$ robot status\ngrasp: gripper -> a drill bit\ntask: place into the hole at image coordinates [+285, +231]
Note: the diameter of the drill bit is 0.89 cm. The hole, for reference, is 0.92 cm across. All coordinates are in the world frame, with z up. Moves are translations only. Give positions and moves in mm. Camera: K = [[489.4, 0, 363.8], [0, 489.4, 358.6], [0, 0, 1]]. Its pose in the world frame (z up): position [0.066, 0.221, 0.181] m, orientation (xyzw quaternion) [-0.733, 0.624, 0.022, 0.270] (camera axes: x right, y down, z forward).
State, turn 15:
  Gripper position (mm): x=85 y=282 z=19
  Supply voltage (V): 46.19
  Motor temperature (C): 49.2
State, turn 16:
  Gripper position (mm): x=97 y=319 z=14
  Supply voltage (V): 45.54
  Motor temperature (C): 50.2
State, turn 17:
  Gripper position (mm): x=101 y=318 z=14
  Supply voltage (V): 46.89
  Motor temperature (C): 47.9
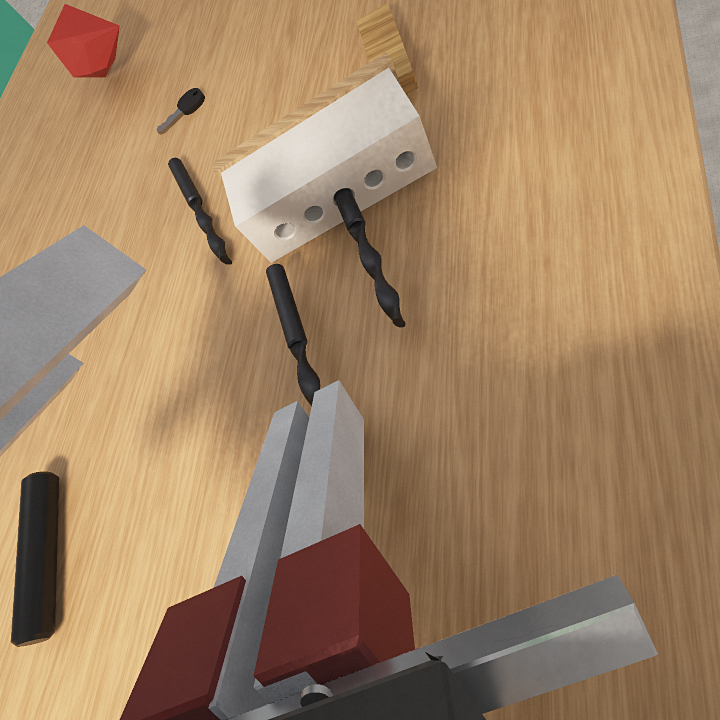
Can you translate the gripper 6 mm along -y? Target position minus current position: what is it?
x=0 y=-6 z=0
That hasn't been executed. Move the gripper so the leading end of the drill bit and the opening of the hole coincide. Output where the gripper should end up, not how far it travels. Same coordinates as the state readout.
x=121 y=317 z=16
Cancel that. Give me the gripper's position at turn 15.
x=85 y=282 z=19
